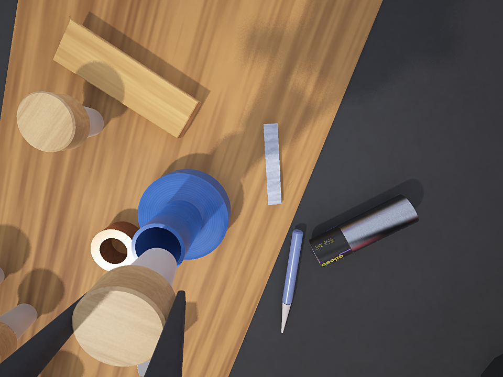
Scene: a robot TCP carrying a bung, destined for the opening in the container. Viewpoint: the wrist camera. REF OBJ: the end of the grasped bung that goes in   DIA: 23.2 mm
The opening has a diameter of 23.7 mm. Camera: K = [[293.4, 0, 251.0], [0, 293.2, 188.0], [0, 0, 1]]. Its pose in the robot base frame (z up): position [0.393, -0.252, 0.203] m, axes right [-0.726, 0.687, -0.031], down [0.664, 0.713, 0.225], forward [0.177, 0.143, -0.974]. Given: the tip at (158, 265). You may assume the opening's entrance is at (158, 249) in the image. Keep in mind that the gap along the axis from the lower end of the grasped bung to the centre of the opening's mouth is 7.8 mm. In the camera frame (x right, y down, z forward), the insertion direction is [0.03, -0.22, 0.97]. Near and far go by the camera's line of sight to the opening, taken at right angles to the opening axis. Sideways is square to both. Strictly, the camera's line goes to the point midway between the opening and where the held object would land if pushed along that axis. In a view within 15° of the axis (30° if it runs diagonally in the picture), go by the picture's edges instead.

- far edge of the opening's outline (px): (145, 265)
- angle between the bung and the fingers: 0°
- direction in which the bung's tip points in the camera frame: [0.00, -0.25, 0.97]
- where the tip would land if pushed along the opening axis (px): (163, 257)

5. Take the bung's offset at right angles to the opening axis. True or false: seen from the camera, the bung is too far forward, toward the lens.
False

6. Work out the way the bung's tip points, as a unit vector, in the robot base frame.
[0.00, -0.04, -1.00]

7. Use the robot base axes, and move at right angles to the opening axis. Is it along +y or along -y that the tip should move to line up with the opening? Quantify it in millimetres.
-y, 5.1 mm

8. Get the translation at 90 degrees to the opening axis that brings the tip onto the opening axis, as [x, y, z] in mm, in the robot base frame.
[-1.6, -5.1, 0.0]
